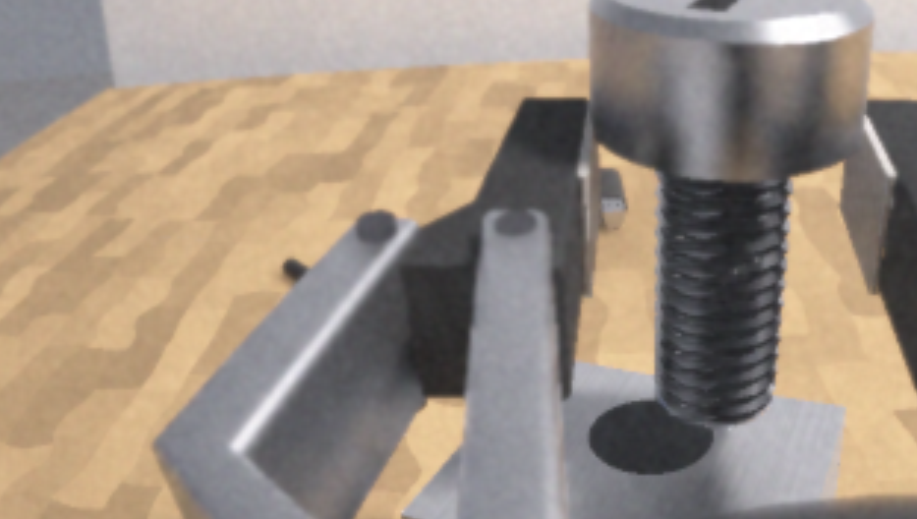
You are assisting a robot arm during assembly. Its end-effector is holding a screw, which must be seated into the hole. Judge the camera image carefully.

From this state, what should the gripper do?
Swing the screw's upper end 3° away from the camera, pivoting on its bottom. Shift the screw 10.4 mm left. Then push it straight in.
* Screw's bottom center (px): [714, 393]
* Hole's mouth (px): [650, 435]
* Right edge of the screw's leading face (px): [769, 394]
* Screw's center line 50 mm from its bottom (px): [728, 102]
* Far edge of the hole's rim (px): [652, 399]
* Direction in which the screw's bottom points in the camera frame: [-0.01, 0.91, 0.42]
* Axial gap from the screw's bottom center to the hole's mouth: 8.1 mm
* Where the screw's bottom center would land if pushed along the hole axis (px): [713, 433]
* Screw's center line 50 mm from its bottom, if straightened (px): [717, 96]
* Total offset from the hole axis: 10.4 mm
